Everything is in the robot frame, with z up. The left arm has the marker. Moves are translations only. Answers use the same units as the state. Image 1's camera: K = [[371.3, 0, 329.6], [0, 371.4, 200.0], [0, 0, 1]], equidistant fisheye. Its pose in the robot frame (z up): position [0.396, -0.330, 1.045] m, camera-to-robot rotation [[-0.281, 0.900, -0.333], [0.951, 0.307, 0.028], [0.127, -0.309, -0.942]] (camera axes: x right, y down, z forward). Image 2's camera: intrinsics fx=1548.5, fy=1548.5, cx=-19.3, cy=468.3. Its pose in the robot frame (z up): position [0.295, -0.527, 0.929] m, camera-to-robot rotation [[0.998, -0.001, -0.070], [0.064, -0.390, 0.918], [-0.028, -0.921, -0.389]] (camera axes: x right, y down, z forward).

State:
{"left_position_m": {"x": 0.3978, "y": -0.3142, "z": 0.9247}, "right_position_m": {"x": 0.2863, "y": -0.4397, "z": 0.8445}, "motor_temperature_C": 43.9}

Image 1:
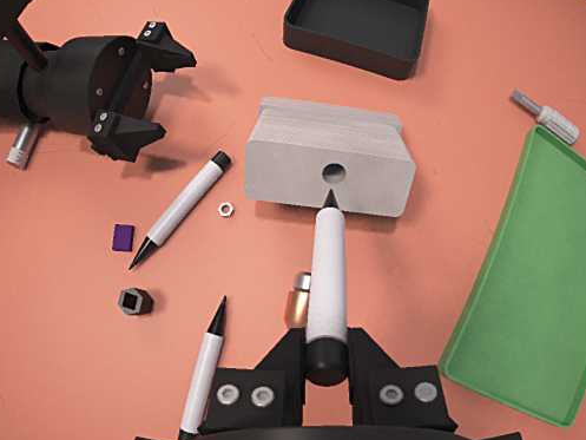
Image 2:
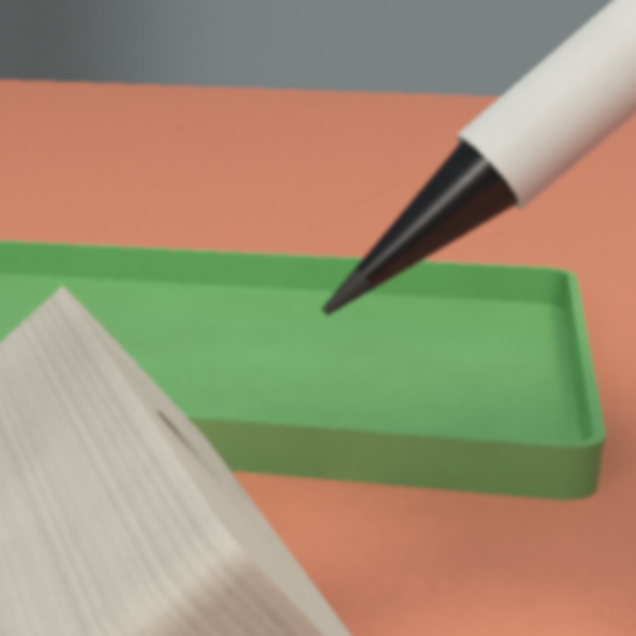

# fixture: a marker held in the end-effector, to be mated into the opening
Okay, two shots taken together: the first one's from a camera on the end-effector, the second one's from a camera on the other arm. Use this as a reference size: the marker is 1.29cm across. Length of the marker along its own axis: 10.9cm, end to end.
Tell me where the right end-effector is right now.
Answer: {"x": 0.2863, "y": -0.4397, "z": 0.8445}
